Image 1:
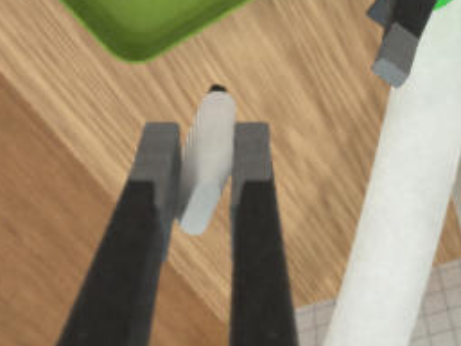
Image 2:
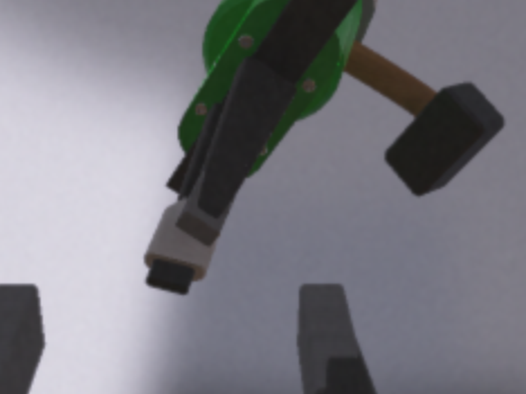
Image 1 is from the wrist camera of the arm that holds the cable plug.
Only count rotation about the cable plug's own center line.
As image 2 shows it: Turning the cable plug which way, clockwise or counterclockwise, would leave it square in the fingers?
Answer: clockwise

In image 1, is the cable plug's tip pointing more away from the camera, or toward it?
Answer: away

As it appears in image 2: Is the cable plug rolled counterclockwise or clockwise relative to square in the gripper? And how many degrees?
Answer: 22° counterclockwise
